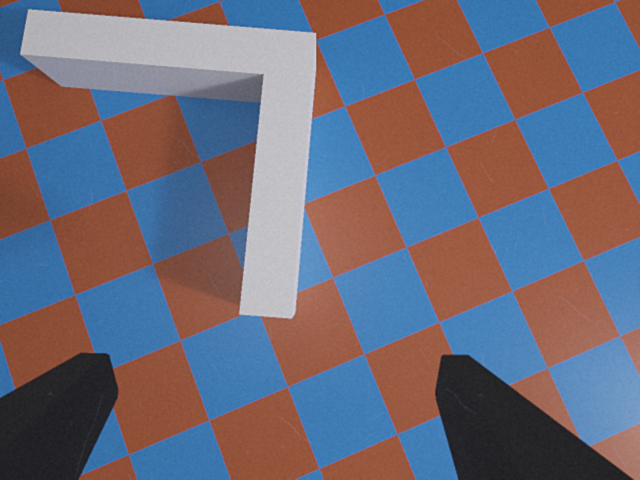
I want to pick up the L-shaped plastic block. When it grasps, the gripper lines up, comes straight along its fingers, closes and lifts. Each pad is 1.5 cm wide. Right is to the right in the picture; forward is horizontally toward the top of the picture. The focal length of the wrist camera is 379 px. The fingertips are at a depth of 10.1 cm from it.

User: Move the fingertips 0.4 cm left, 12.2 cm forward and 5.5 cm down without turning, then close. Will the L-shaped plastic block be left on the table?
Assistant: Yes.
